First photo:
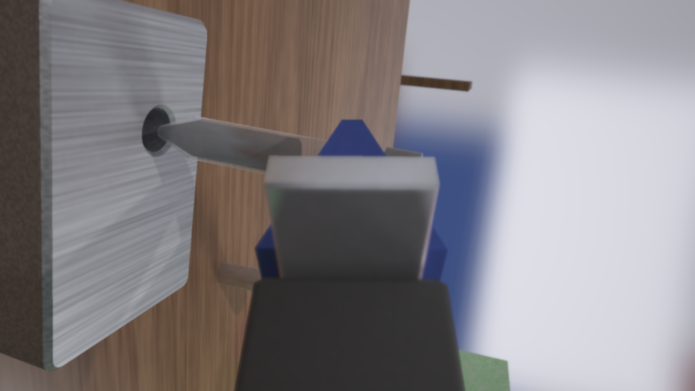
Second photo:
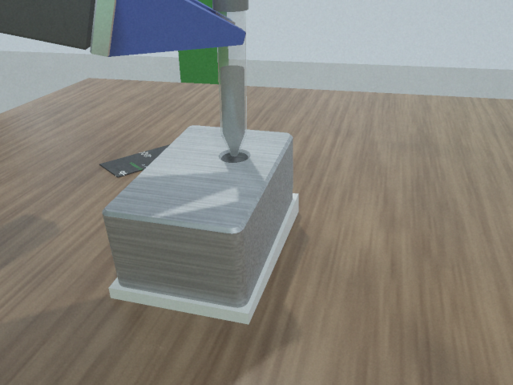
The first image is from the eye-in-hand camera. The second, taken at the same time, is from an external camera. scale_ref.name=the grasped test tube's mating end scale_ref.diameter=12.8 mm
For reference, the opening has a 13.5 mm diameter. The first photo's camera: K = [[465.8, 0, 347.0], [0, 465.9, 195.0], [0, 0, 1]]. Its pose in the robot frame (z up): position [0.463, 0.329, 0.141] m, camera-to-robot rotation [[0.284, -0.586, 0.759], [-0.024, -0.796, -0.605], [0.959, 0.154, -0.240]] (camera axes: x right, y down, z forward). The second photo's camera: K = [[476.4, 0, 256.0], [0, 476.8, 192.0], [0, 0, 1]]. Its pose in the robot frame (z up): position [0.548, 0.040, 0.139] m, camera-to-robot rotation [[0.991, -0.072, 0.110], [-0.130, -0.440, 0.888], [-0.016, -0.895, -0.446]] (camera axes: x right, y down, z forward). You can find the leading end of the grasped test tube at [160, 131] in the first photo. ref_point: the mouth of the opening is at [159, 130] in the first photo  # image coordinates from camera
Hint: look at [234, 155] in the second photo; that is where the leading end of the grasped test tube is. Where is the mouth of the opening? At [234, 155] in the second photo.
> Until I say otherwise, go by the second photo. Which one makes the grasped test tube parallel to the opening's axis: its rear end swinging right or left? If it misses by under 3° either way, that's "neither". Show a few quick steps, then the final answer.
Tip at [234, 155]
50 mm back along its center line: [231, 53]
If it were straight, that would be at [227, 53]
The difference has a component of 4.1 px right
At about 2.25 px/mm, that's 4.1 / 2.25 = 1.8 mm
Its rear end leans asin(1.8 / 50) = 2° that way, so its tip points left
Answer: neither
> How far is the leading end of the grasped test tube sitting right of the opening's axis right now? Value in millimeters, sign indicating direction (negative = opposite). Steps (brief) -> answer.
Tip at [234, 155], opening at [234, 155]
Gap along the axis ≈ 0.2 mm
Pushed straight in, it lands at [234, 155]
Its miss has a component of 0.1 px left
Scale that way ≈ 2.01 px/mm
Offset = 0.1 / 2.01 = 0.0 mm
Answer: 0.0
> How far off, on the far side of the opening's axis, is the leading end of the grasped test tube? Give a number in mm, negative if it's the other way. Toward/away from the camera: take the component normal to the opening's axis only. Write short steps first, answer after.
The second photo: tip at [234, 155], opening at [234, 155]
The first photo: tip at [160, 131], opening at [159, 130]
Let g be the gap along the axis, d the offset away from the second photo's camera, and s the offset to the right in the second photo
s ≈ 0.0 mm
In the second photo it looks 0.2 mm out along the axis: 0.9 g + 0.44 d = 0.2
In the first photo it looks 0.0 mm across the axis (down is positive): -0.84 d - 0.55 s = 0.0
Solving: g = 0.2 mm, d = 0.0 mm
Answer: 0.0
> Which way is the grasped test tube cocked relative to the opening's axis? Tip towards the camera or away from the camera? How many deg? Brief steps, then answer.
If it were straight, the grasped test tube would be seen about 64° from end-on
It's seen about 64° from end-on
Its rear end leans 64 - 64 = 0°
Answer: 0°
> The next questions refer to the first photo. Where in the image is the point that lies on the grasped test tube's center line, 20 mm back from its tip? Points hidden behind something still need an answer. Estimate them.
[220, 142]
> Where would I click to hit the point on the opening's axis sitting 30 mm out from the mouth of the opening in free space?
[249, 151]
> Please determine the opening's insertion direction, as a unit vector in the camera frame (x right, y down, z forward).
[-0.95, -0.22, 0.22]
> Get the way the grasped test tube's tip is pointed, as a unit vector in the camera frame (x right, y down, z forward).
[-0.96, -0.20, 0.20]
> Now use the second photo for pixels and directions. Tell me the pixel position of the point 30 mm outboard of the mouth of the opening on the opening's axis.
[230, 97]
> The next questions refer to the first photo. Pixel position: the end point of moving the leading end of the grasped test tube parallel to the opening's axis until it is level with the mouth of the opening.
[159, 131]
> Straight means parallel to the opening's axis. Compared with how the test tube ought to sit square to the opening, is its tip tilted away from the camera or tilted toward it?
Toward it
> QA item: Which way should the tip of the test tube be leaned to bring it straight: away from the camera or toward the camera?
The tip should be leaned 2° away from the camera.
